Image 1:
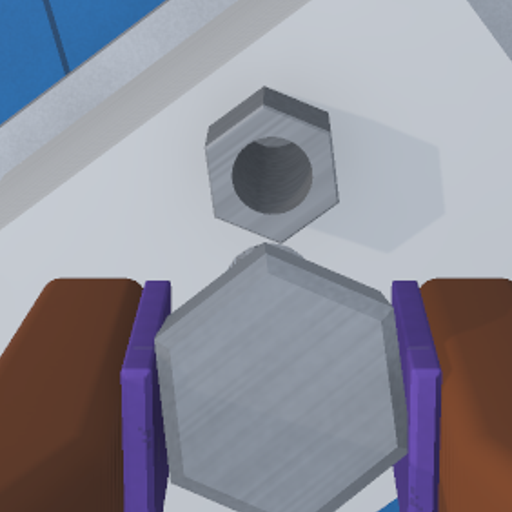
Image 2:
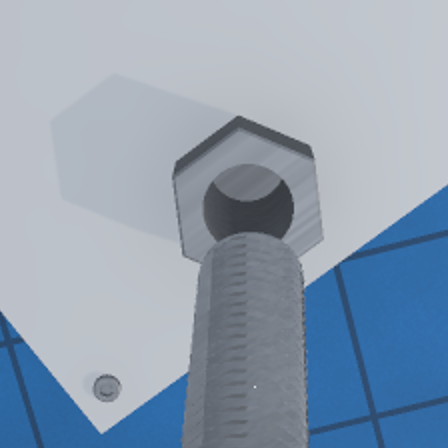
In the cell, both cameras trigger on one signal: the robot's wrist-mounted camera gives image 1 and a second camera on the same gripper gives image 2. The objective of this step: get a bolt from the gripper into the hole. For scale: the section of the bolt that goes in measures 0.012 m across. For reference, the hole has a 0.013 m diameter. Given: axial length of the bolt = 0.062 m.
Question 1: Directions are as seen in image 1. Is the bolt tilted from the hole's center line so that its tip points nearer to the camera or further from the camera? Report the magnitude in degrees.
Further, 16°

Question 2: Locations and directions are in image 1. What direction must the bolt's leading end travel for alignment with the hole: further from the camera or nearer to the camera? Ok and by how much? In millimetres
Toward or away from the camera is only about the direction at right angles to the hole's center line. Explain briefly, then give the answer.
Image 1: tip at x=269, y=289, hole at x=272, y=175
Image 2: tip at x=251, y=275, hole at x=248, y=208
Let g be the gap along the axis, d the offset away from image 1's camera, and s the offset to the right in image 1
s ≈ 0.0 mm
In image 1 it looks 14.2 mm out along the axis: 0.32 g + 0.95 d = 14.2
In image 2 it looks 7.4 mm out along the axis: 0.21 g - 0.98 d - 0.06 s = 7.4
Solving: g = 40.8 mm, d = 1.2 mm
=> Nearer, 1.2 mm

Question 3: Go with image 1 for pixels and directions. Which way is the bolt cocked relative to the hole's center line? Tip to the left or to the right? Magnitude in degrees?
Left, 1°

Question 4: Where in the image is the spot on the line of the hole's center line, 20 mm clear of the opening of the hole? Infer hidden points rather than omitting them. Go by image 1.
x=271, y=220

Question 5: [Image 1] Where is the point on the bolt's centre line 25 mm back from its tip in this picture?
x=273, y=320

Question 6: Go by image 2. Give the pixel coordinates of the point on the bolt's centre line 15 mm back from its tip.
x=248, y=352

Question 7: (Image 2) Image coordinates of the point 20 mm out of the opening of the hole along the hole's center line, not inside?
x=249, y=242

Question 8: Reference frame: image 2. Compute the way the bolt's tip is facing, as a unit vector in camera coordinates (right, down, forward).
[0.03, -0.46, 0.89]

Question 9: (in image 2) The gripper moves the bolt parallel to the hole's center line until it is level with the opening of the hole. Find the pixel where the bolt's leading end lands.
x=248, y=200

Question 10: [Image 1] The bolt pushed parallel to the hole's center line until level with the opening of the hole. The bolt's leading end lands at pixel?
x=272, y=183
